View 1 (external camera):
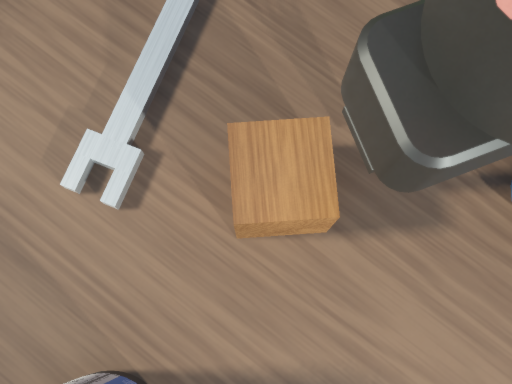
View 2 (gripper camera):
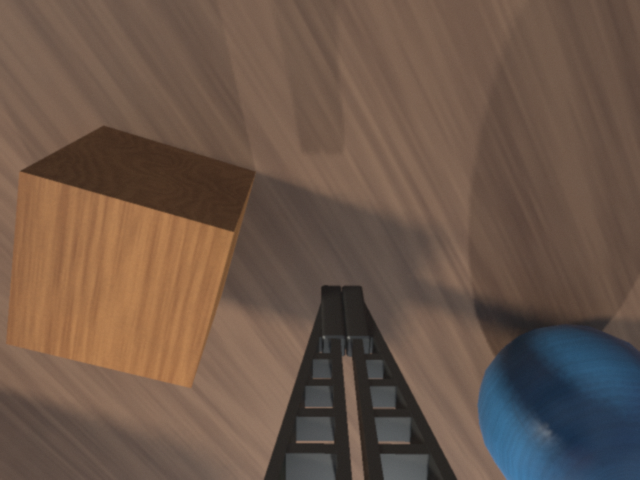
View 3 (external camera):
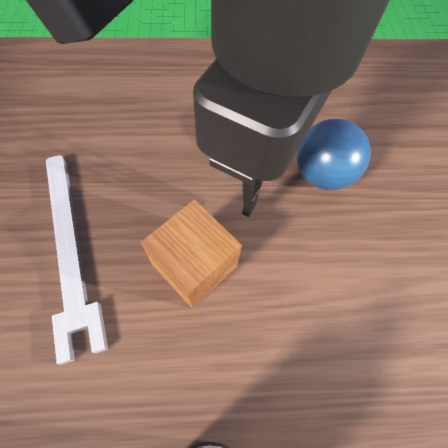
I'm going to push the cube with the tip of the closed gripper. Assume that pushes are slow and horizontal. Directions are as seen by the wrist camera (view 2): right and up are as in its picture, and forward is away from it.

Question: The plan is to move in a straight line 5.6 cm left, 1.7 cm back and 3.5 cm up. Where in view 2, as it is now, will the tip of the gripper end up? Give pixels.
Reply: [156, 182]

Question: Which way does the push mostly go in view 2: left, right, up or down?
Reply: left

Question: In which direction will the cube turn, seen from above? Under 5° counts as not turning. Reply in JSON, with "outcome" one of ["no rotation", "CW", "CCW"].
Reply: {"outcome": "CCW"}
